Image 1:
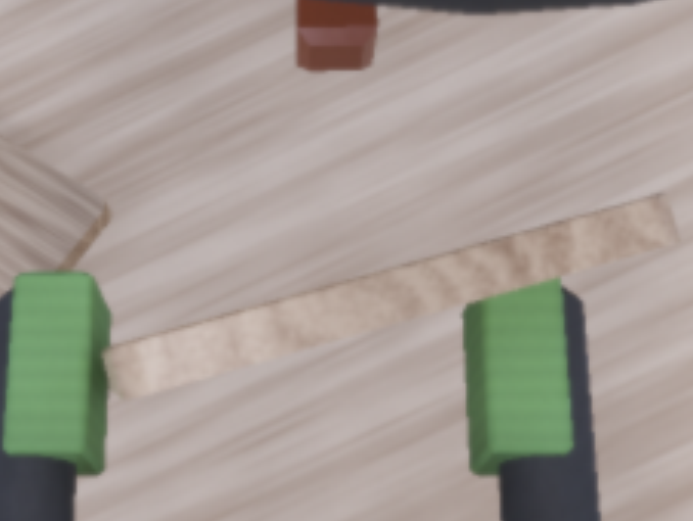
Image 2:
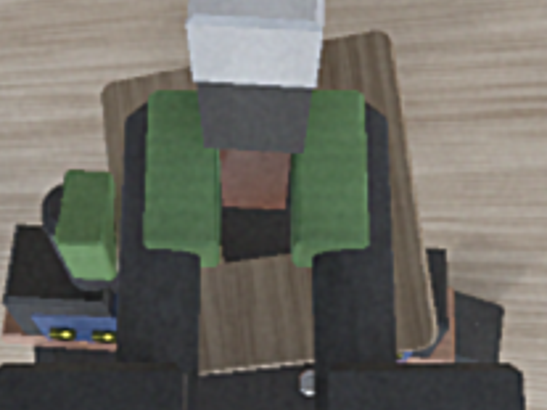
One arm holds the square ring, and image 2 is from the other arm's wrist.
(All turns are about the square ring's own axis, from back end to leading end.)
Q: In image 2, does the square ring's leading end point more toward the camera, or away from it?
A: toward
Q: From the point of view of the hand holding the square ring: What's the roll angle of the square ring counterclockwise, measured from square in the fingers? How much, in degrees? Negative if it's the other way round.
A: -10.8
